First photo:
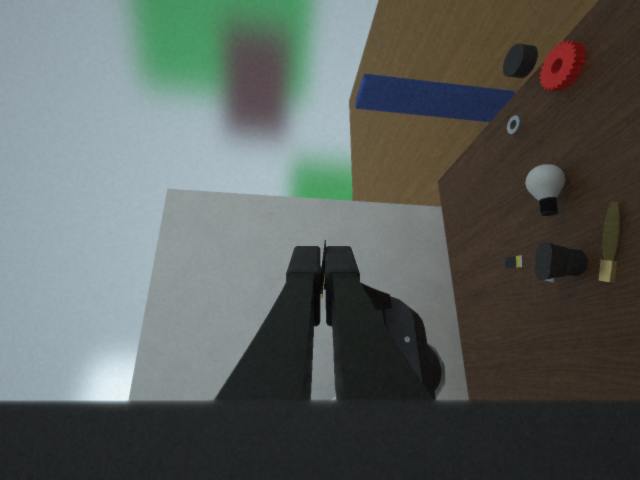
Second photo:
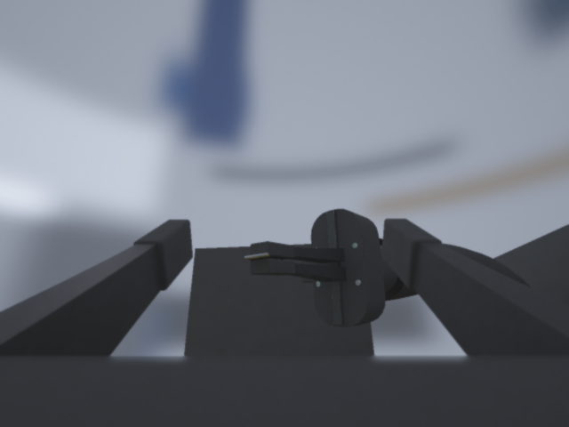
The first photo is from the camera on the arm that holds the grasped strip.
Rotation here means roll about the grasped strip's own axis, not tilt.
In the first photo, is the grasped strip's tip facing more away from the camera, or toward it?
Away

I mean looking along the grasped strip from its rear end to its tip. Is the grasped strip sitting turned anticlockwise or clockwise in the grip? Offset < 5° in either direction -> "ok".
Clockwise
